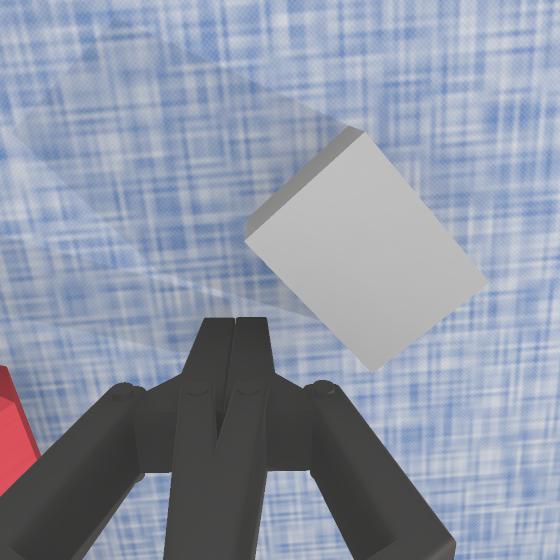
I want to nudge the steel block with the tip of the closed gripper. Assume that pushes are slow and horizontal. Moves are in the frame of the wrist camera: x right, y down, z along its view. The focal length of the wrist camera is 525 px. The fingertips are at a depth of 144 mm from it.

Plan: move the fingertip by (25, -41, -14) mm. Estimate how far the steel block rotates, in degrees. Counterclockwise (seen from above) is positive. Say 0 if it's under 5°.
-44
